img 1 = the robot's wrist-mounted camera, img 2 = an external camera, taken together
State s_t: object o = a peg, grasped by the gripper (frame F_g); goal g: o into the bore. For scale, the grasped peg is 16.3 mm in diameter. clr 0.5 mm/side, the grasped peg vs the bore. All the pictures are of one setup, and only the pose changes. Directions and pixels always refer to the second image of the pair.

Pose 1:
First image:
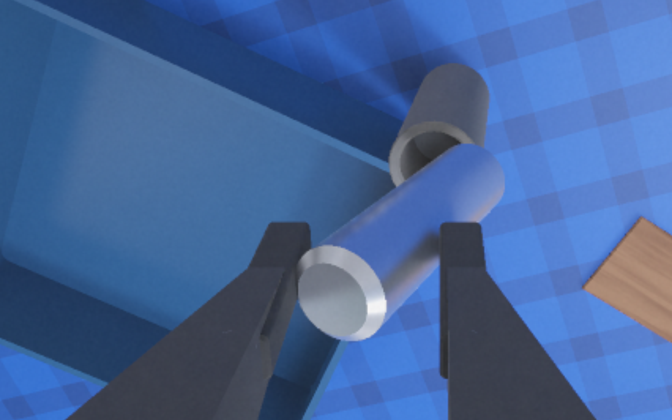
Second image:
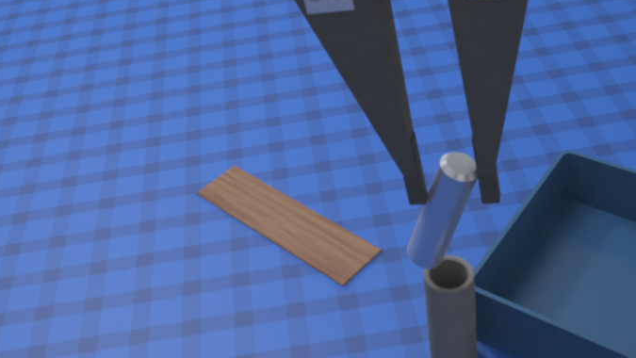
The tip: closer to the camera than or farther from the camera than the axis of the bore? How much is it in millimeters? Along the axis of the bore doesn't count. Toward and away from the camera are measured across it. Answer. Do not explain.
closer, 1.6 mm

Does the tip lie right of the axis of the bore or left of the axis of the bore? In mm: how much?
left, 10.4 mm

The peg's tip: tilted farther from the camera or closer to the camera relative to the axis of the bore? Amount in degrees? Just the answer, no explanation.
farther, 5°
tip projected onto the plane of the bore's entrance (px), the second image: [425, 276]
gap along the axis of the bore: 12.9 mm

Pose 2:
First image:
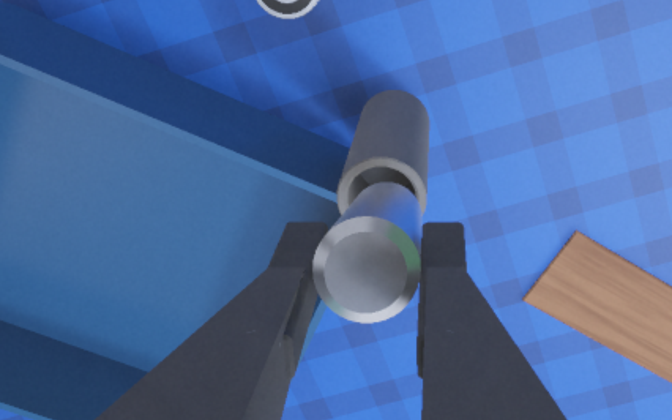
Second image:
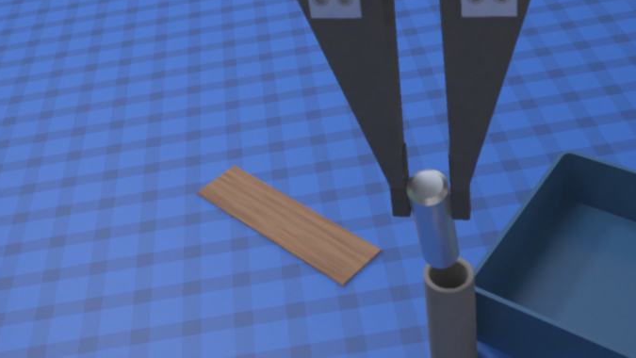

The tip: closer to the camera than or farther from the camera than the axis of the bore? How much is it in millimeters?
closer, 2.6 mm

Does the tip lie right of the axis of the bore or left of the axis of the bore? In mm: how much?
left, 2.7 mm

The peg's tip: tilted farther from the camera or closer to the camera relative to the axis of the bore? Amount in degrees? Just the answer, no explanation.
farther, 18°
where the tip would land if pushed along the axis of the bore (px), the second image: [442, 277]
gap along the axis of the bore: 15.6 mm
